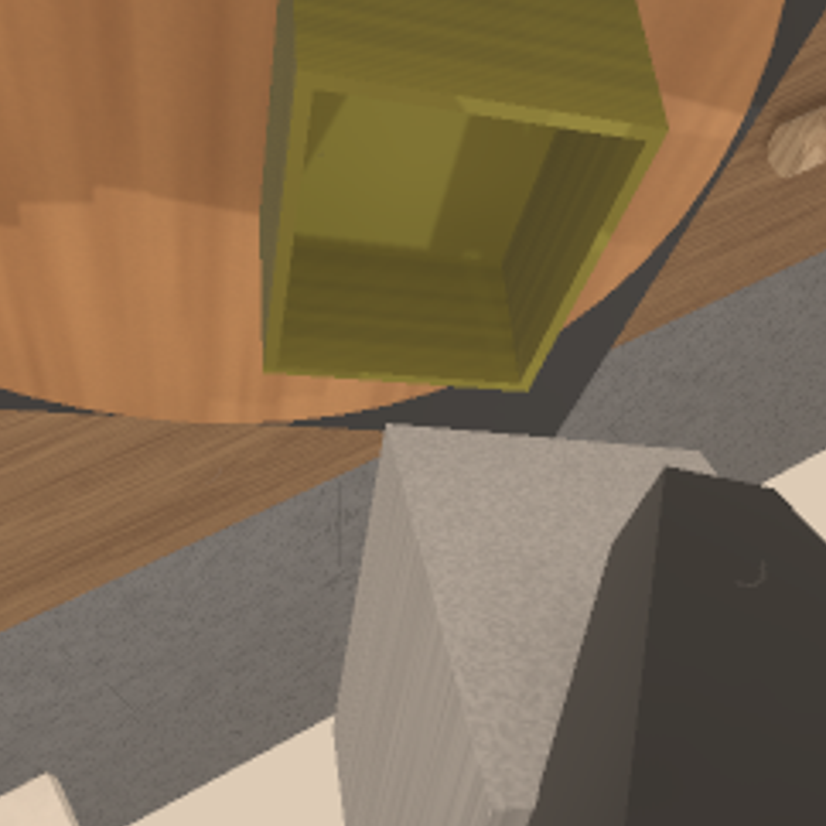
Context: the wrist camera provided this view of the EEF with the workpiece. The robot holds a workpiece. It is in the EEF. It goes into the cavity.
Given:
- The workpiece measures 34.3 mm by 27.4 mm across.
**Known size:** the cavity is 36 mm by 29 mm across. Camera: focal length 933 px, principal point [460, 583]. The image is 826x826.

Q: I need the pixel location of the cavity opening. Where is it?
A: [438, 267]

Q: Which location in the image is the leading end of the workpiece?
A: [502, 599]

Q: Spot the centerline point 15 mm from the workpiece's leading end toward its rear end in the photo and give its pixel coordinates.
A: [544, 717]

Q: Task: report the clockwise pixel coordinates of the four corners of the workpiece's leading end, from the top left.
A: [385, 422], [698, 450], [586, 726], [332, 728]

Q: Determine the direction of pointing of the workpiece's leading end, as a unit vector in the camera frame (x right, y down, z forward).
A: [-0.19, -0.62, 0.76]

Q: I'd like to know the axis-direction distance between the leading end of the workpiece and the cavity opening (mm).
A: 33.6 mm

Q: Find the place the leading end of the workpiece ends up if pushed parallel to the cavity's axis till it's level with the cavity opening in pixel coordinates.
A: [465, 309]

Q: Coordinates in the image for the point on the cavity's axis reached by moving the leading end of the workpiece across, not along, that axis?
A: [473, 573]

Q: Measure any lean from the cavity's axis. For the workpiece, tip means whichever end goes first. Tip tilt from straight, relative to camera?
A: 27° away from the camera.

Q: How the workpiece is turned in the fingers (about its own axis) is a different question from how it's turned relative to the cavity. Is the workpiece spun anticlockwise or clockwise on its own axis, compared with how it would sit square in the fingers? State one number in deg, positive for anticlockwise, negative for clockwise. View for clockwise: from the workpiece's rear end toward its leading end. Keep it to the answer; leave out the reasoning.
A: 1

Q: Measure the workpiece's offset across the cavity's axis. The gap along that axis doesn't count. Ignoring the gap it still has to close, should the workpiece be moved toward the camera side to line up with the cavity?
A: Yes

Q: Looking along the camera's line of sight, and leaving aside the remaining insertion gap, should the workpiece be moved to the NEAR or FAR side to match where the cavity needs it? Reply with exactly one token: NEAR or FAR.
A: NEAR

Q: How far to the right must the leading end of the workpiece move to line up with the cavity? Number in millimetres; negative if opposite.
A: -2.3

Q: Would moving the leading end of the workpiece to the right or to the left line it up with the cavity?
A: Left

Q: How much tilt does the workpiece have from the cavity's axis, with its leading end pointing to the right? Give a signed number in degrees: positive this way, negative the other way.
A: -8

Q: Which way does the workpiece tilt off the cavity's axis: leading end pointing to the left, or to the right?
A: Left
